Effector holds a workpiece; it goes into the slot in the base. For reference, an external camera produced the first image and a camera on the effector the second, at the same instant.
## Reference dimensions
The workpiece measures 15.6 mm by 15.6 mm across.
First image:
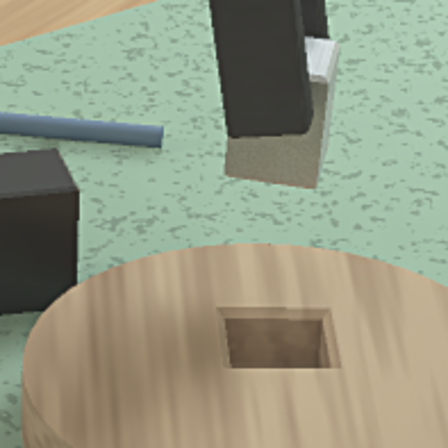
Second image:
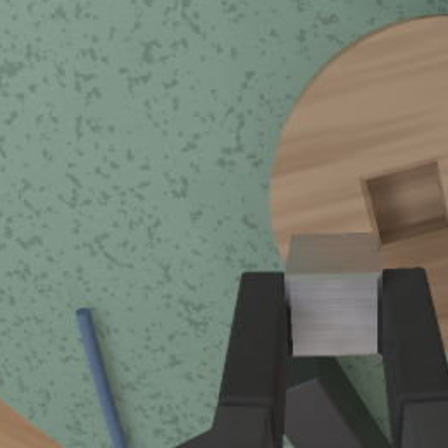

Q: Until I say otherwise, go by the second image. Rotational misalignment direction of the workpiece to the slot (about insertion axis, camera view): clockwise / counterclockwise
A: clockwise
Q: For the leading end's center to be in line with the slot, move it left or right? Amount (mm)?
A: Right, 18.6 mm
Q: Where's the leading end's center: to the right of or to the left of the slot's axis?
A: Left
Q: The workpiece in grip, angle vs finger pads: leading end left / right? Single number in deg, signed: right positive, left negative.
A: 0.2
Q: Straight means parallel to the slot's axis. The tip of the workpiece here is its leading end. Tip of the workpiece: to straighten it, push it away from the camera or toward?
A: Toward
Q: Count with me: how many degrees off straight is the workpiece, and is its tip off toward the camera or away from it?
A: 2.4 degrees, away from the camera.
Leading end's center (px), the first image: (275, 164)
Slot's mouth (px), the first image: (277, 337)
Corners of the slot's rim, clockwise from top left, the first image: (224, 311), (323, 312), (332, 363), (231, 363)
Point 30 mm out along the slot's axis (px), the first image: (289, 177)
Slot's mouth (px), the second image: (410, 206)
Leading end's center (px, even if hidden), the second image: (333, 269)
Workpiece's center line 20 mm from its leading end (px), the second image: (334, 317)
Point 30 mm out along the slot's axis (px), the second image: (434, 261)
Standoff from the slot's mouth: 22.4 mm
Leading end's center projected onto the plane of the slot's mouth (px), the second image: (330, 226)
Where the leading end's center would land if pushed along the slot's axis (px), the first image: (267, 281)
